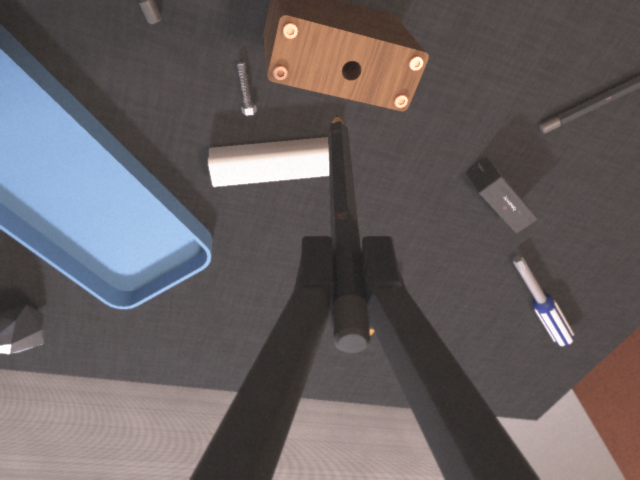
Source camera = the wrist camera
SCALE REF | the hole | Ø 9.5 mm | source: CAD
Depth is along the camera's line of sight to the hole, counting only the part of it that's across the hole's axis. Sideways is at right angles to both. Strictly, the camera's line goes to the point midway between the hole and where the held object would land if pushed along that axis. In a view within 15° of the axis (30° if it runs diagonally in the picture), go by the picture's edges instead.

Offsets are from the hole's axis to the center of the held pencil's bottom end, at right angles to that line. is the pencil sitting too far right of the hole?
no
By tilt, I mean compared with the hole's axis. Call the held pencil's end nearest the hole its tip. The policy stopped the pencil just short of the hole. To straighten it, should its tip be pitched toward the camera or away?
Its tip should be pitched toward the camera.
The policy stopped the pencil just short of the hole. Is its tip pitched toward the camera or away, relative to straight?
Its tip is pitched away from the camera.
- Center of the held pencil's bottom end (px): [336, 116]
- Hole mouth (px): [351, 70]
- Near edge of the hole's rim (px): [348, 61]
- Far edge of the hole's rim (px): [354, 79]
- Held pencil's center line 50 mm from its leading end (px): [341, 177]
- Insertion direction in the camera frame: [-0.12, -0.63, 0.76]
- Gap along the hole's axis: 41.4 mm
